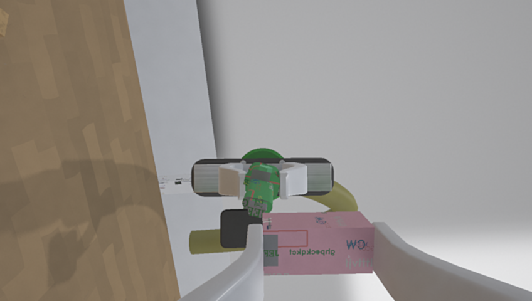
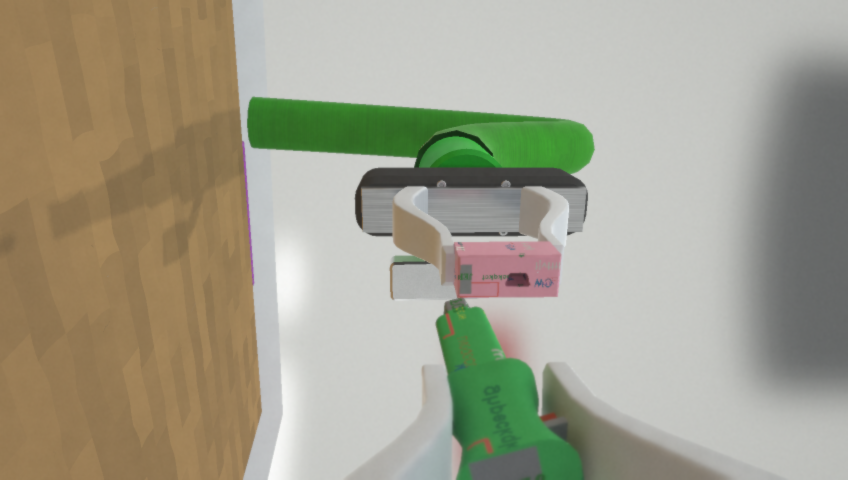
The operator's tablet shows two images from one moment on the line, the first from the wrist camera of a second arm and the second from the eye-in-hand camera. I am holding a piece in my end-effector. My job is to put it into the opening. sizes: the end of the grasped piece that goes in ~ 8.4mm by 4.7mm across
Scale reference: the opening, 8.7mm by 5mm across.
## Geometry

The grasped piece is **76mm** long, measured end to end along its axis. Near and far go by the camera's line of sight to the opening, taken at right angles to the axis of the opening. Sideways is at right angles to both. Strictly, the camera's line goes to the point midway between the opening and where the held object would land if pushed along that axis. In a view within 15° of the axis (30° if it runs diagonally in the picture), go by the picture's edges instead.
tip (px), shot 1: [256, 211]
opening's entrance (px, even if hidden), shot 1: [319, 229]
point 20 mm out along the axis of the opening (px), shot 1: [310, 211]
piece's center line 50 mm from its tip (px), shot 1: [261, 185]
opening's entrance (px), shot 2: [517, 279]
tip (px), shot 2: [455, 305]
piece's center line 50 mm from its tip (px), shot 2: [488, 400]
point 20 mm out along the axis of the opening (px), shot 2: [531, 303]
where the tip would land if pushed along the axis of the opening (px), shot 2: [449, 279]
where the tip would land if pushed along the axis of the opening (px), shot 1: [255, 231]
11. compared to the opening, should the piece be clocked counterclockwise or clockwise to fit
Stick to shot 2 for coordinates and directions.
clockwise
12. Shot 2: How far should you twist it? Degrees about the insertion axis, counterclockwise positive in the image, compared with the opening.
-14
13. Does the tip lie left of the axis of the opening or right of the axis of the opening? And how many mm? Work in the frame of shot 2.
left, 21.7 mm
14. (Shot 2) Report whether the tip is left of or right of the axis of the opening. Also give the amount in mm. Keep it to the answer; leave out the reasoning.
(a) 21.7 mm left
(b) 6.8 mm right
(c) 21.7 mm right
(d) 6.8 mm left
a
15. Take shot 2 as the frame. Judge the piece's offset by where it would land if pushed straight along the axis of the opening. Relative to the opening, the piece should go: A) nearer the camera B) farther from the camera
B
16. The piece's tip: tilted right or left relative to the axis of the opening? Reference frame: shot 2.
left
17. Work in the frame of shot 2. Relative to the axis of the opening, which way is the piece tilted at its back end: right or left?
right
